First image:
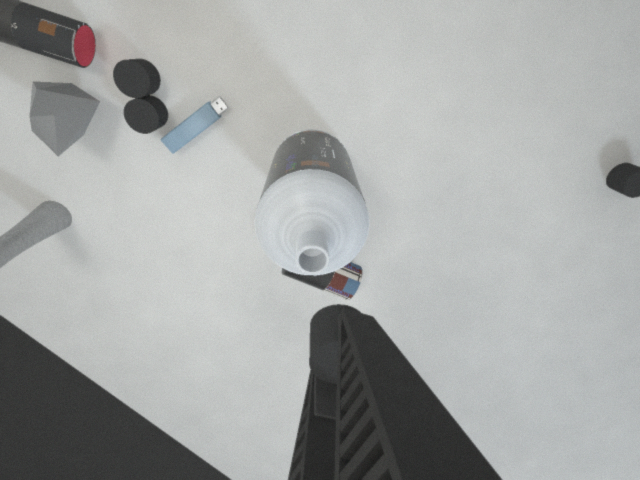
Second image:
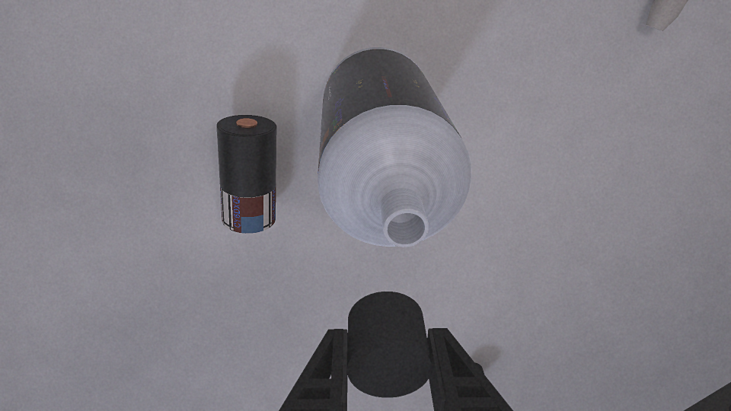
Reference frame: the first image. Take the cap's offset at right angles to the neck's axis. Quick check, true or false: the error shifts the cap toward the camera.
False
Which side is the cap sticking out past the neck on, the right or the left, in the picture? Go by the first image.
right
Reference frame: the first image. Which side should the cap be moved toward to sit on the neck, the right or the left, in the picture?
left
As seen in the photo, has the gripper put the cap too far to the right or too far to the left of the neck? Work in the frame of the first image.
It has put it too far to the right.
